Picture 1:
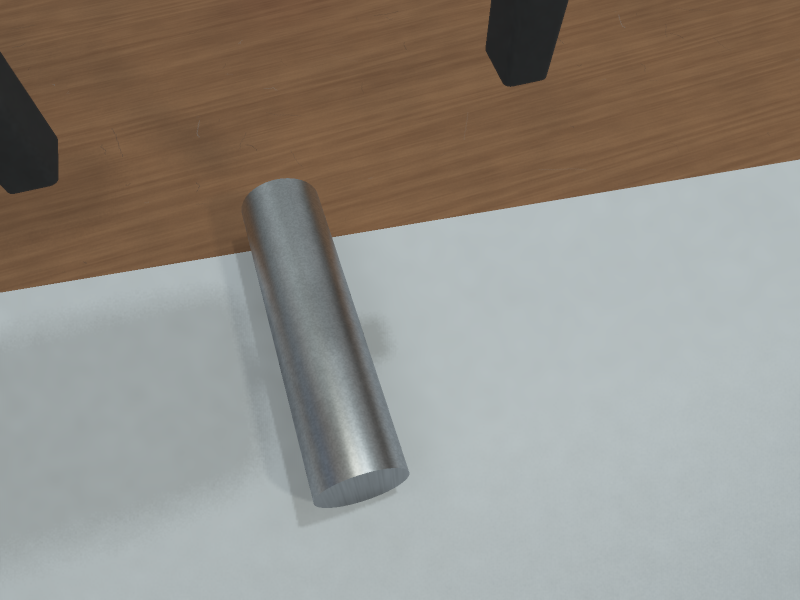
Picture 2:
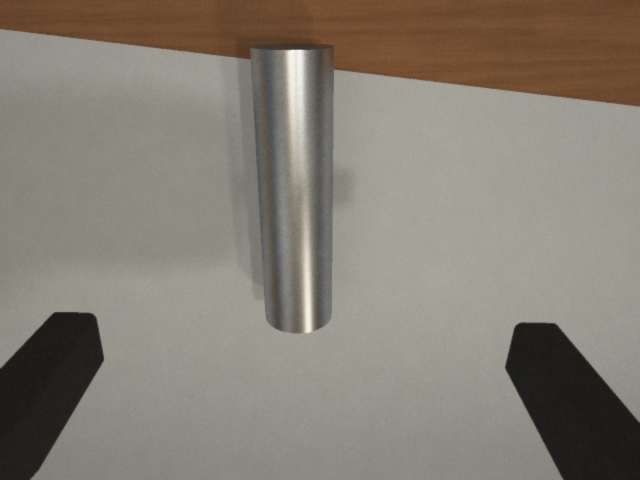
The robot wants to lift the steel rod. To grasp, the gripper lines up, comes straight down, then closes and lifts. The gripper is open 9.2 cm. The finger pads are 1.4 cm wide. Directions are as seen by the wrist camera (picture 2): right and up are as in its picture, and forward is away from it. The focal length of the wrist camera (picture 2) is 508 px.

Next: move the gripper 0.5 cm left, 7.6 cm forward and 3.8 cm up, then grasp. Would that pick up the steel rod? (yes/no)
no
